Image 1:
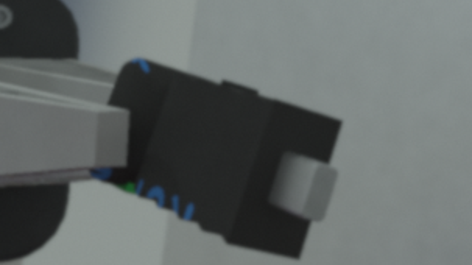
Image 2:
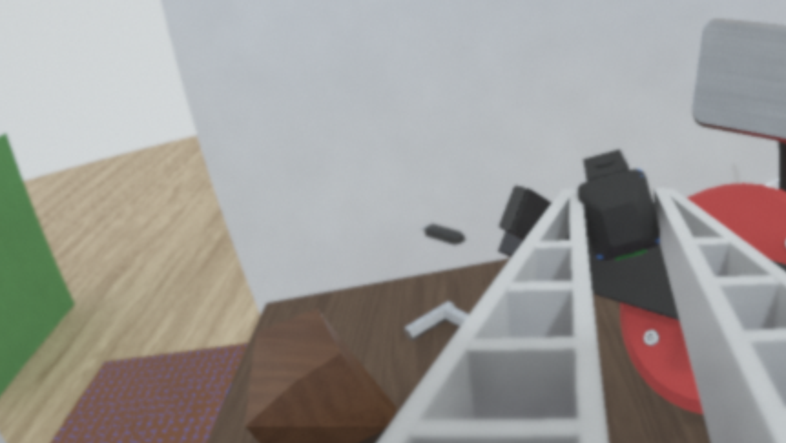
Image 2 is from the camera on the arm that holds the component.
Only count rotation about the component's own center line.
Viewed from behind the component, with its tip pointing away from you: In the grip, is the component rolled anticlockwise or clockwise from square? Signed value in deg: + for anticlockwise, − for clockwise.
14.9

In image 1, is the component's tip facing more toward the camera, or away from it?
Toward

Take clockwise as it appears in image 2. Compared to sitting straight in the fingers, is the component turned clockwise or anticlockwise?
Anticlockwise
